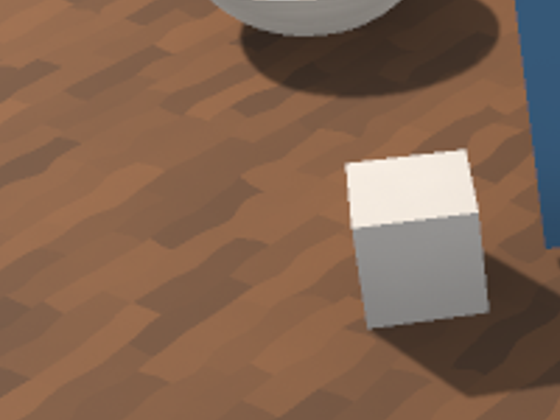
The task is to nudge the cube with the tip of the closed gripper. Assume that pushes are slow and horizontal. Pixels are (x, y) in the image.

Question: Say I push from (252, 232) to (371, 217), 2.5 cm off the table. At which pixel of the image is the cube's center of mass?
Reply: (417, 237)

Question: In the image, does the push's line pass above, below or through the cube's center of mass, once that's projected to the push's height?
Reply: Through it

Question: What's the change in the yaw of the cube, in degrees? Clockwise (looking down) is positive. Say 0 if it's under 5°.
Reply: 0
